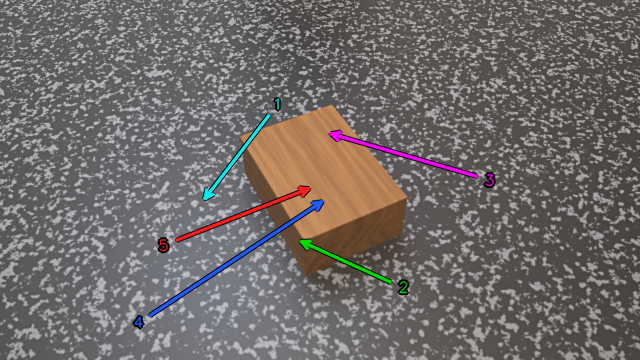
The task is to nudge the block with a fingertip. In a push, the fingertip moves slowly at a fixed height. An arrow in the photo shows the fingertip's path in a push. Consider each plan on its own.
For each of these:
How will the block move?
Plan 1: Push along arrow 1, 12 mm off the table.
It slides, and turns counterclockwise by about 30° (seen from above).
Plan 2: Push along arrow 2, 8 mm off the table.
It slides, and turns clockwise by about 20° (seen from above).
